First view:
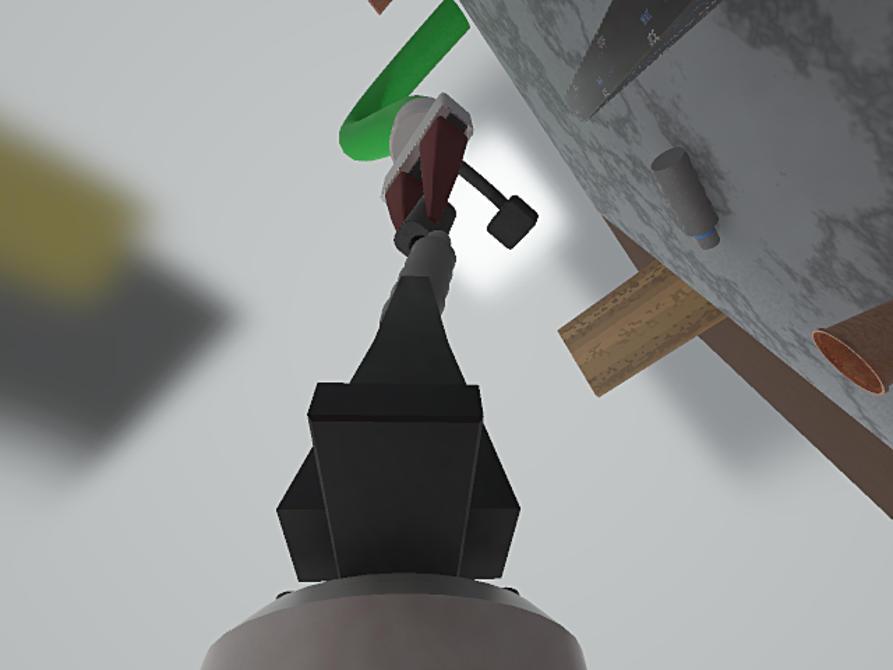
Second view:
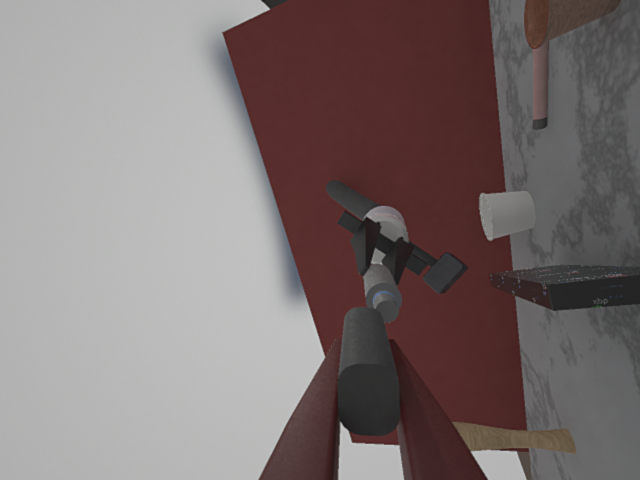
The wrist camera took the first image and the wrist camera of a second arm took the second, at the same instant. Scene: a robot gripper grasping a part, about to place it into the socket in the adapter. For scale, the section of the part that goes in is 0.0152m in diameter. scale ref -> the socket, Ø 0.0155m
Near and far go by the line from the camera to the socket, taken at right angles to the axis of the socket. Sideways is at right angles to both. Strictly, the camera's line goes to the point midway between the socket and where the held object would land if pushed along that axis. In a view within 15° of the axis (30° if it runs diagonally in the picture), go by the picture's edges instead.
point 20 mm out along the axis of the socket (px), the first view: (413, 260)
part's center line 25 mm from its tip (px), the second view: (383, 298)
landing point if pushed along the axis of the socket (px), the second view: (388, 318)
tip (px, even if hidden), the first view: (438, 242)

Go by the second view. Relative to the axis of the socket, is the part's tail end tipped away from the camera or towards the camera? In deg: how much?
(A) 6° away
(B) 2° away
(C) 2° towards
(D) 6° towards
C

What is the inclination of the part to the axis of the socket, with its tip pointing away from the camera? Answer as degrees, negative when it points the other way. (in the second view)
2
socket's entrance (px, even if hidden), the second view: (363, 326)
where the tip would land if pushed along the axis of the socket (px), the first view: (442, 235)
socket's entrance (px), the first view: (421, 247)

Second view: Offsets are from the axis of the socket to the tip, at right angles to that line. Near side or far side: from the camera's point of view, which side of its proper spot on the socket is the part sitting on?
Near side

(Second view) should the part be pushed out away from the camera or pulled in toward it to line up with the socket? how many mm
pushed out away from the camera, 3 mm
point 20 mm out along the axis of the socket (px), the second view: (363, 314)
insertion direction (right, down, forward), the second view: [-0.11, 0.11, -0.99]

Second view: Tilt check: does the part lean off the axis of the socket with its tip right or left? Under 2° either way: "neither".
neither
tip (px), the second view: (386, 311)
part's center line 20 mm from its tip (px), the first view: (433, 256)
